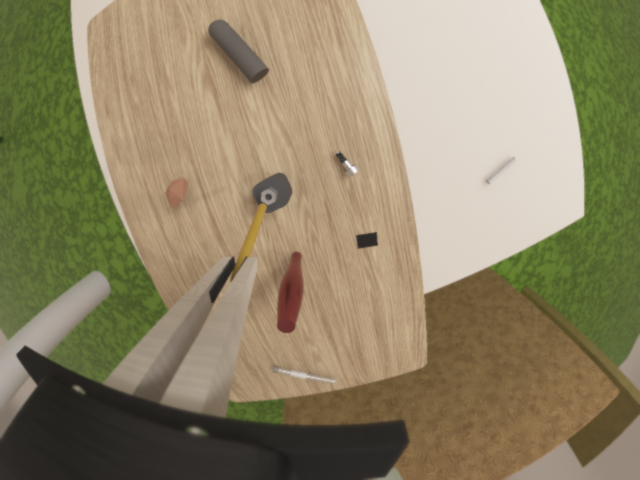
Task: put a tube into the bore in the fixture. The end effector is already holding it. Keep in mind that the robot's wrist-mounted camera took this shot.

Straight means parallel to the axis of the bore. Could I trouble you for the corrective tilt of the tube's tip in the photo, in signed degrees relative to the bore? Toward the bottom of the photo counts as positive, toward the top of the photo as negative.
+12°
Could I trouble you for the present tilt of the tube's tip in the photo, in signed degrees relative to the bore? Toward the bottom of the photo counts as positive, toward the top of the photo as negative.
-12°
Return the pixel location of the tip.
(262,207)
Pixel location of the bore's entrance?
(268,197)
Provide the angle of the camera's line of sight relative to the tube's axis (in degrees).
26
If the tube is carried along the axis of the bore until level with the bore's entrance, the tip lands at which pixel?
(271,197)
